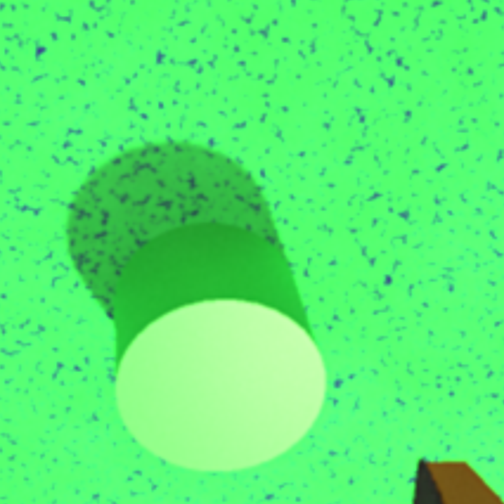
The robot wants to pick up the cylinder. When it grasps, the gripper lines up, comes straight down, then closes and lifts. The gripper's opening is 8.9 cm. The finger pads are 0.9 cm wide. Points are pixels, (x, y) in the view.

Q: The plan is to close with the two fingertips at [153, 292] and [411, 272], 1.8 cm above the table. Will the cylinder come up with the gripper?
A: No.
